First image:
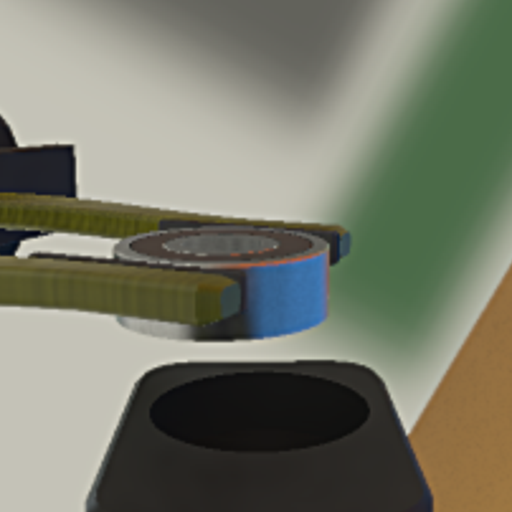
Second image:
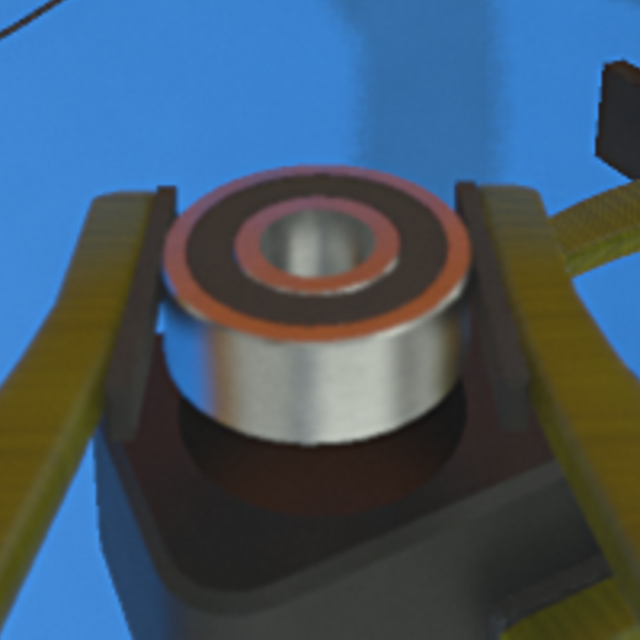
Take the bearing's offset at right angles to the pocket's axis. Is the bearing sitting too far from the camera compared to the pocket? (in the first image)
Yes

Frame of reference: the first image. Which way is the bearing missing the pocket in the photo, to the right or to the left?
It's missing it to the left.

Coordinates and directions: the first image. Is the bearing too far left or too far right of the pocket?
left
